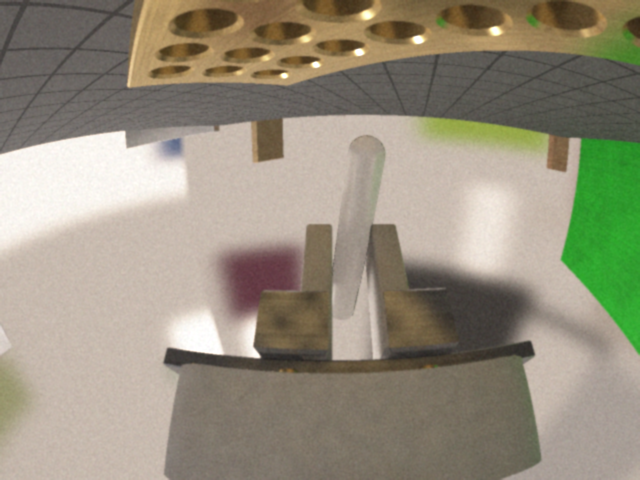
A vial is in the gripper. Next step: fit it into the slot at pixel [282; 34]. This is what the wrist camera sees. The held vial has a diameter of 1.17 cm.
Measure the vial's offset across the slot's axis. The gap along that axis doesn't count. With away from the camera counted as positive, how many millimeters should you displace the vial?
-15.8 mm

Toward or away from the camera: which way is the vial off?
Away from the camera

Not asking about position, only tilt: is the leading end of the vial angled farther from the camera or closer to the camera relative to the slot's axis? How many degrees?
closer, 11°

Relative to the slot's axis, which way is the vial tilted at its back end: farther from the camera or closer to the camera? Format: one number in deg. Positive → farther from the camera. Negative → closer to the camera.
11

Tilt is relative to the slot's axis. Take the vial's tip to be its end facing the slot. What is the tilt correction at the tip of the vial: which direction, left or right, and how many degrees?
Left, 6°

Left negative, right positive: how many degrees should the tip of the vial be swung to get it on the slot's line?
-6°
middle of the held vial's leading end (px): (369, 136)
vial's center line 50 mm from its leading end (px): (347, 269)
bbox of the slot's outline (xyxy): [254, 24, 311, 43]
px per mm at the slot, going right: 4.0

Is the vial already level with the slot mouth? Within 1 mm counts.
no
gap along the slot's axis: 26.8 mm
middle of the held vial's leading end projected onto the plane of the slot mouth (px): (368, 51)
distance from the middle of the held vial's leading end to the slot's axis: 28.1 mm
